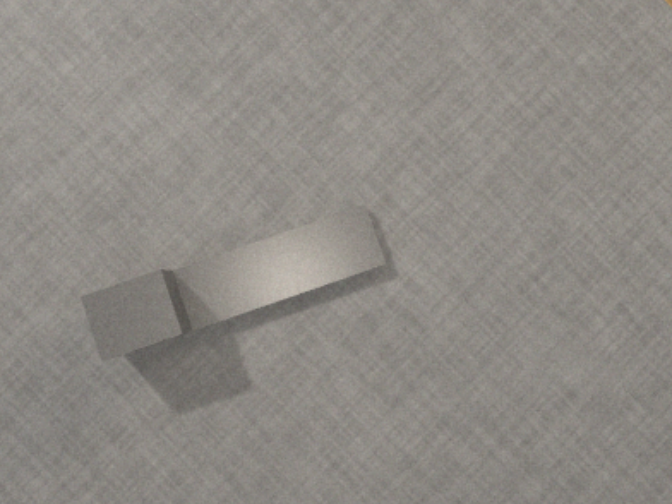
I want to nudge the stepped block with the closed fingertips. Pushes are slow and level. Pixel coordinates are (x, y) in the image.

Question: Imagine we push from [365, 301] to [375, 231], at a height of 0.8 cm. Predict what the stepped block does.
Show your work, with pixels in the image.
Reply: In the image, it goes mostly up.
The center of mass is at [194, 296].
The push's line passes right of the center of mass.
Pushing up, right of the center of mass, turns it counterclockwise.
Answer: It slides, and turns counterclockwise by about 10° (seen from above).
